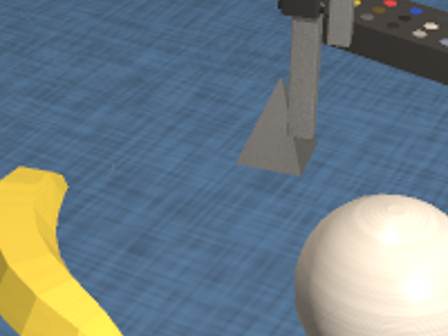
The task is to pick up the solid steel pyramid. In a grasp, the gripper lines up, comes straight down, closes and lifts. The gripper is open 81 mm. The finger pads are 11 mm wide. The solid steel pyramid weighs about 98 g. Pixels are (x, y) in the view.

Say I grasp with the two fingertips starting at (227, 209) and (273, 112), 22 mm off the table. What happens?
A finger hits the solid steel pyramid on the way in.
